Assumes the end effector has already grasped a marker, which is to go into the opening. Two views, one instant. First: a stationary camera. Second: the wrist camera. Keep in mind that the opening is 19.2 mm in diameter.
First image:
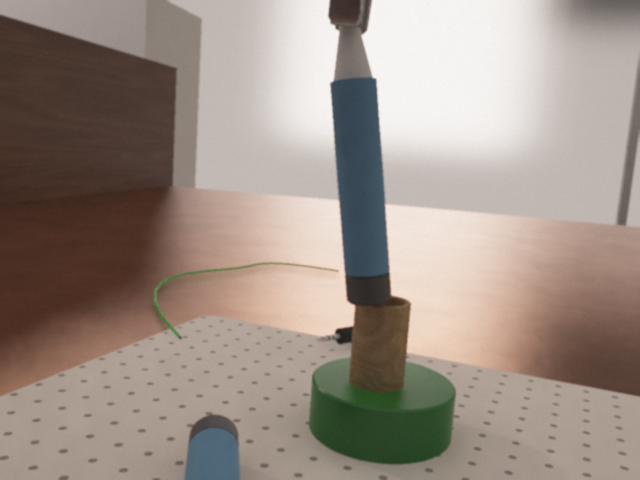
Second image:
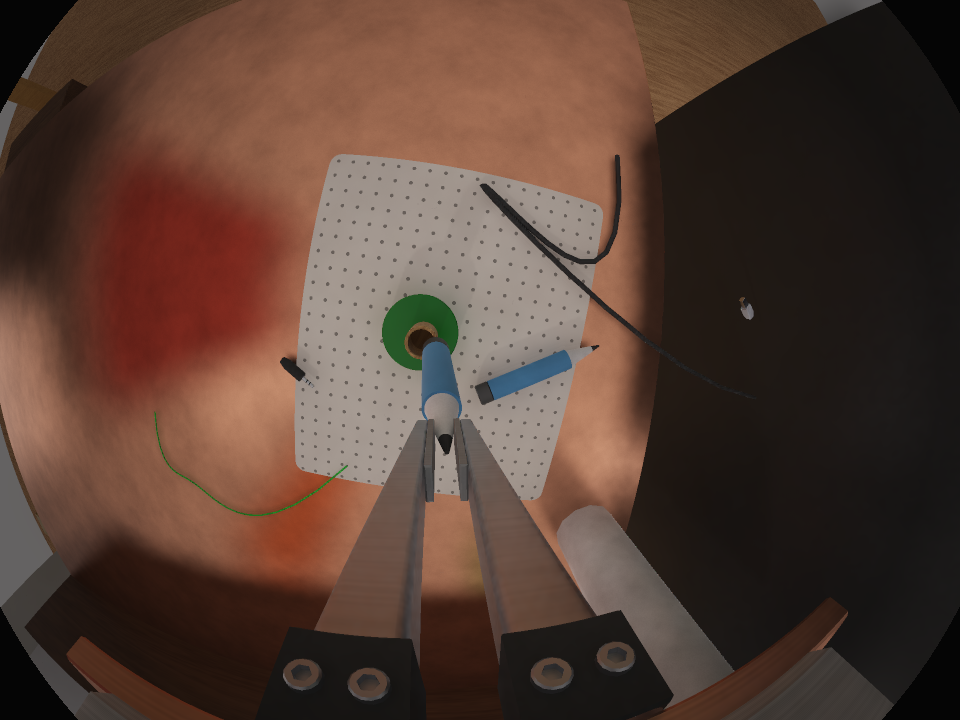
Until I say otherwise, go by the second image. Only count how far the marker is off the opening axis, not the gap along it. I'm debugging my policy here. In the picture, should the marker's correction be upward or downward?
Upward
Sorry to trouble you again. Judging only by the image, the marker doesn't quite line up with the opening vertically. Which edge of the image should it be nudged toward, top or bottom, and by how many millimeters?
Top, 4.8 mm
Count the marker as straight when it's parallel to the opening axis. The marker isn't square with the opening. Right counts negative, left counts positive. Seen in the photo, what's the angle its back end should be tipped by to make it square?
2°
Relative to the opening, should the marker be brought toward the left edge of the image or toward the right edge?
It should be brought toward the left edge.
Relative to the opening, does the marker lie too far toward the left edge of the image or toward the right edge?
It lies too far toward the right edge.
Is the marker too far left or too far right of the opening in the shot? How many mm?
Right, 10.1 mm
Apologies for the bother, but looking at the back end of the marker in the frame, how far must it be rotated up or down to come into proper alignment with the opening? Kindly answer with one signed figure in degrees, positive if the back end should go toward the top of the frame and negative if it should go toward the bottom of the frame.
+8°
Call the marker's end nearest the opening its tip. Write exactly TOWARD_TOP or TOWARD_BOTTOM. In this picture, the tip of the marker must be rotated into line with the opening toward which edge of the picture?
TOWARD_BOTTOM
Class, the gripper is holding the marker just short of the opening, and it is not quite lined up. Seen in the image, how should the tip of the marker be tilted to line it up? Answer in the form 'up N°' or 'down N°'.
down 8°
